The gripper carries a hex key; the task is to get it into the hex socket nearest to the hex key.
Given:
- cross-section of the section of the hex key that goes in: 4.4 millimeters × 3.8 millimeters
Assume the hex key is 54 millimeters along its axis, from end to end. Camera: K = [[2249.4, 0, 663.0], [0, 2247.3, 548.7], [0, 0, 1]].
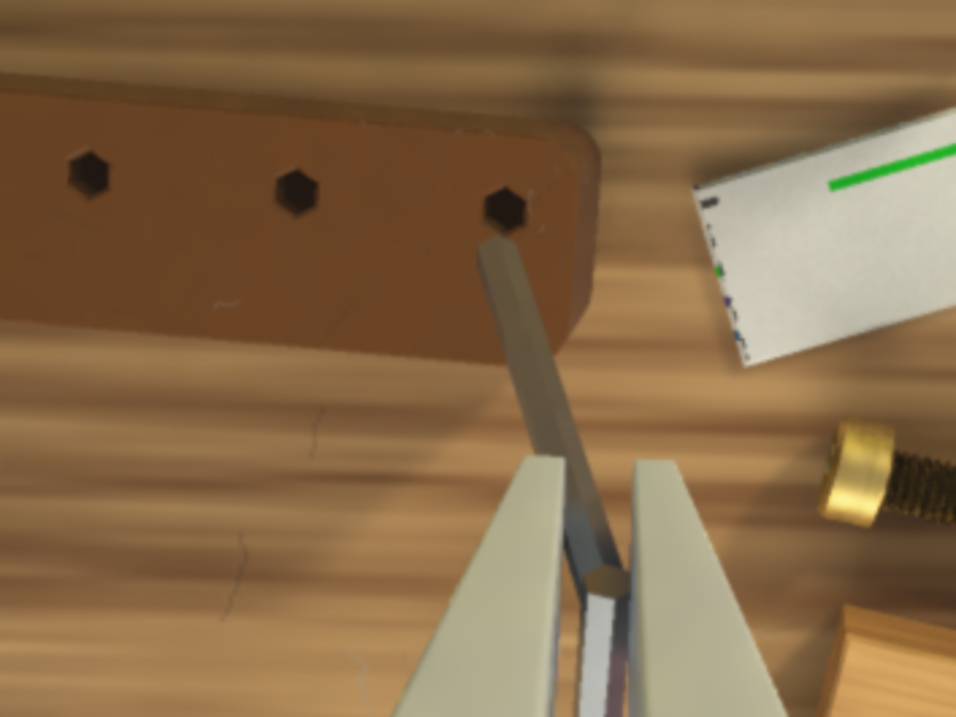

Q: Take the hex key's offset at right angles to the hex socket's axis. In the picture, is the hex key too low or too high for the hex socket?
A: It's too low in the picture.
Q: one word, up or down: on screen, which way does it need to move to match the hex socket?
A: up
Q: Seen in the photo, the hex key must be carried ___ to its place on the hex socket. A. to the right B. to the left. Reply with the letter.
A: B
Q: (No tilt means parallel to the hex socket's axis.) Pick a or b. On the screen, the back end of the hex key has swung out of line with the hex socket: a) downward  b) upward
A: a
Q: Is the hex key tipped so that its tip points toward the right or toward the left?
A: Its tip points toward the left.
